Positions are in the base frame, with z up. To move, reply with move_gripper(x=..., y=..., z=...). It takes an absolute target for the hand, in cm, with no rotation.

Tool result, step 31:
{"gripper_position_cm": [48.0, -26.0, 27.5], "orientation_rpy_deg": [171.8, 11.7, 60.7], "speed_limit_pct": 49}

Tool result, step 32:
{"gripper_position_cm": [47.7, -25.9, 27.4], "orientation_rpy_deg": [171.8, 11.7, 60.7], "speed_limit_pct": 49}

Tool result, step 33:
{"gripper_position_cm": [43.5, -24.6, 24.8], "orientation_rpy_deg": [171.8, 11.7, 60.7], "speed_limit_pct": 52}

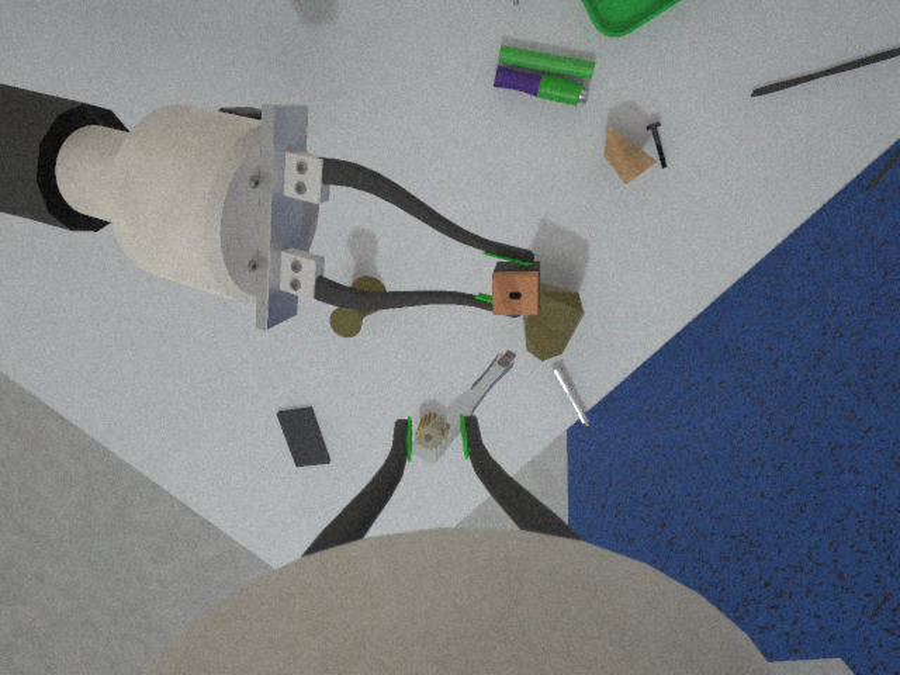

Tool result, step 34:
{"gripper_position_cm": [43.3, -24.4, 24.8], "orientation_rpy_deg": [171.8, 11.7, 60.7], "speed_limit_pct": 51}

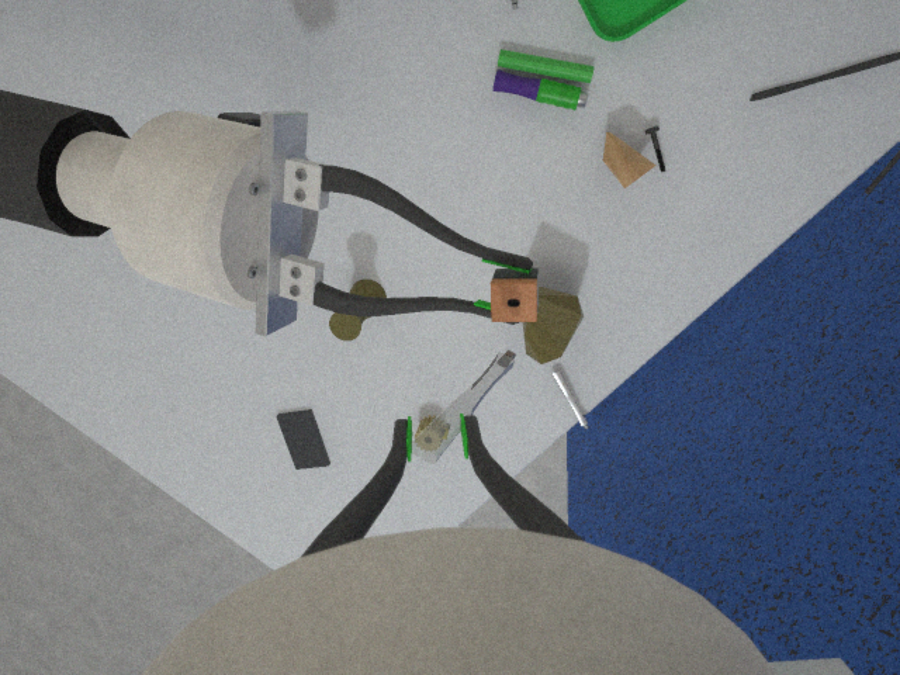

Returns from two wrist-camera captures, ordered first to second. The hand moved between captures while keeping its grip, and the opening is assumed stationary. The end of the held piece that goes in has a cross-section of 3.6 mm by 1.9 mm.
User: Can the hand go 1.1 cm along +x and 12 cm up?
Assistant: move_gripper(x=44.4, y=-24.4, z=36.8)
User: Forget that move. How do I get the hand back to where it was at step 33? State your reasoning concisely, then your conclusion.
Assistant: Now at [43.3, -24.4, 24.8]
Move by [0.2, -0.2, 0.0]
x: 43.3 + 0.2 = 43.5
y: -24.4 - 0.2 = -24.6
z: 24.8 + 0.0 = 24.8
Final answer: move_gripper(x=43.5, y=-24.6, z=24.8)
